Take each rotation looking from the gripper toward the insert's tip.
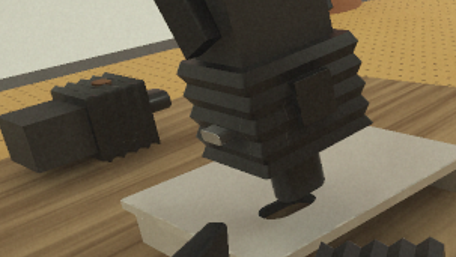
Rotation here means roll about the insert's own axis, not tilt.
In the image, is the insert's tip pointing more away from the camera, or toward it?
Away
